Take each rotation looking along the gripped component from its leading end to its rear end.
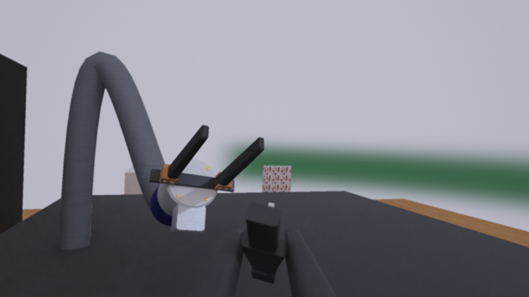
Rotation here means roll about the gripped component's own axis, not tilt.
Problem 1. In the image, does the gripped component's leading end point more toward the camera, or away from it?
away
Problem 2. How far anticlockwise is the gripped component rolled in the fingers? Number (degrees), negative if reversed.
15
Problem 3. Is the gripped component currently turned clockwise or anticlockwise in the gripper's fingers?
anticlockwise
